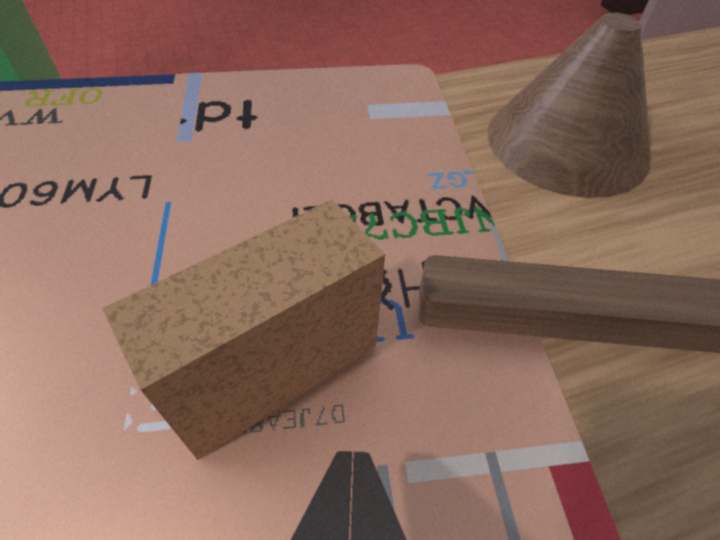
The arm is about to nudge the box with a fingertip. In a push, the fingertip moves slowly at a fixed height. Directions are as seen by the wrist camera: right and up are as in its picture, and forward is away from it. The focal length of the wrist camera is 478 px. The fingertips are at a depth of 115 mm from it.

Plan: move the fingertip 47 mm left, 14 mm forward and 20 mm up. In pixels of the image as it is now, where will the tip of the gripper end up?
[177, 361]

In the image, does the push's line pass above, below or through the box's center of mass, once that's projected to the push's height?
Below it

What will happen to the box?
It slides, and turns clockwise by about 20° (seen from above).

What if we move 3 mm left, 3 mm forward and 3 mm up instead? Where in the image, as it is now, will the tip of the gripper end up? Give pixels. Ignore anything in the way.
[339, 440]
